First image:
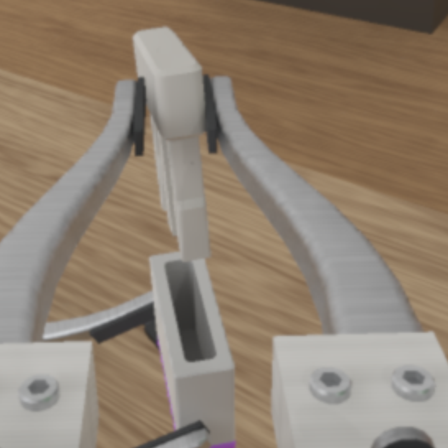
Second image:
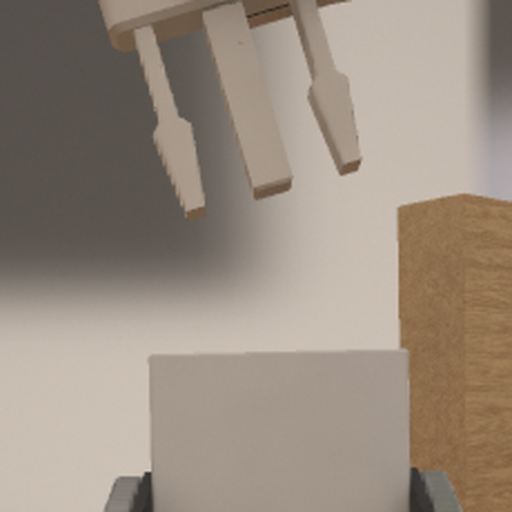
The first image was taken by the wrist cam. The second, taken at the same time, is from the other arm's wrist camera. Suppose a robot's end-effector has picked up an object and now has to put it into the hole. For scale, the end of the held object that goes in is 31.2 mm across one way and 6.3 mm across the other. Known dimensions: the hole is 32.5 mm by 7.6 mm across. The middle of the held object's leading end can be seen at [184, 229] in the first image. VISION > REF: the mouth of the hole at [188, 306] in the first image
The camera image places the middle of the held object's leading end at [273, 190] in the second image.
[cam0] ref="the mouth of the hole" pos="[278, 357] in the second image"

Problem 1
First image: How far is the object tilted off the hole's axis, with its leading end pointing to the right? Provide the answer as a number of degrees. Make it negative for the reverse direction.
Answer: 3
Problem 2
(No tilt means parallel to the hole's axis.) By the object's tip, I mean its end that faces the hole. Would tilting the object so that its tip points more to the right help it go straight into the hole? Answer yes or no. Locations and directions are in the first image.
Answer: no
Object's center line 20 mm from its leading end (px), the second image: [236, 65]
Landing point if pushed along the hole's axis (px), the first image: [189, 306]
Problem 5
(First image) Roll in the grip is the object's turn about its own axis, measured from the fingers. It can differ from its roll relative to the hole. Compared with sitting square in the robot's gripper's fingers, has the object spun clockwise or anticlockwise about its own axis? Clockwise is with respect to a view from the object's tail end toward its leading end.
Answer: Anticlockwise
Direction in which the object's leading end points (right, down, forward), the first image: [0.12, 0.92, 0.37]
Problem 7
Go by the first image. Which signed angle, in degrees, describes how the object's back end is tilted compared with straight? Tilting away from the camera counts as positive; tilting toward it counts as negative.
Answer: +15°
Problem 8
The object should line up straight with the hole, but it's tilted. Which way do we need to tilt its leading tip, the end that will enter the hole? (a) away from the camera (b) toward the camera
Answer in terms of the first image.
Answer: a
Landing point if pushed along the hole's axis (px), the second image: [276, 357]
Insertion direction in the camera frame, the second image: [0.02, 1.00, 0.04]
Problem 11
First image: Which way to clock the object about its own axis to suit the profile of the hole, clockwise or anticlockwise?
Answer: Clockwise
